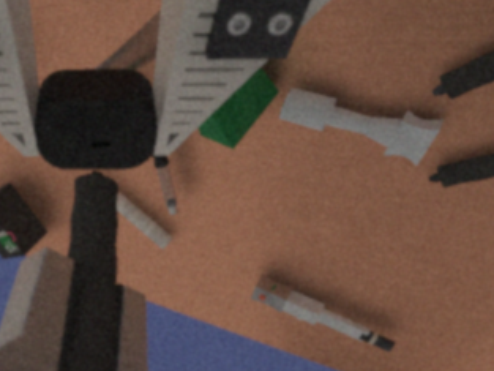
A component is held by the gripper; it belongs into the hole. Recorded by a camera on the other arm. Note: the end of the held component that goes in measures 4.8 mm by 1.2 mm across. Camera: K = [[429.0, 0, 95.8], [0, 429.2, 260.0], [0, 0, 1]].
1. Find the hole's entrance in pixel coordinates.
(101, 145)

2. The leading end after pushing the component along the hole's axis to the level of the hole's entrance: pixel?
(97, 148)

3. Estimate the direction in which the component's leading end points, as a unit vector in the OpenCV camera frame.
[0.04, -0.81, 0.59]

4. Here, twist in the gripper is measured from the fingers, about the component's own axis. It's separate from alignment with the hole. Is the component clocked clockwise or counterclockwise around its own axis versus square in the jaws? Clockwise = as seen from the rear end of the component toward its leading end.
Counterclockwise

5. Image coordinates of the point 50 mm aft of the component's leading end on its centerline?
(88, 338)

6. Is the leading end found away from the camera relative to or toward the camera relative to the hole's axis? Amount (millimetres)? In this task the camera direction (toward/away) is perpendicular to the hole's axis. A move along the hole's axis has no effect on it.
Away, 1 mm

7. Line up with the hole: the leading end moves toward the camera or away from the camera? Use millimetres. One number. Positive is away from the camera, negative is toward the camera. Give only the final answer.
-1

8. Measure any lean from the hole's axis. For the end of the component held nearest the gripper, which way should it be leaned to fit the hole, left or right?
right

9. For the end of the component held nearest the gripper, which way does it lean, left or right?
left

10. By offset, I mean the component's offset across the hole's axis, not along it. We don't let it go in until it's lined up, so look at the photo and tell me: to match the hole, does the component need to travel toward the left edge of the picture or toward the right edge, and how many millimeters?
Toward the right edge, 1 mm

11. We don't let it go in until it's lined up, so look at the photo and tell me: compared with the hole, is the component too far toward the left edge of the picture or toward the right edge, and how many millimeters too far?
Toward the left edge, 1 mm

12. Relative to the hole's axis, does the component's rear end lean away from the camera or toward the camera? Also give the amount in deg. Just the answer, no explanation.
0°

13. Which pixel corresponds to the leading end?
(97, 172)

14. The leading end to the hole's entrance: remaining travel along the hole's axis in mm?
10 mm
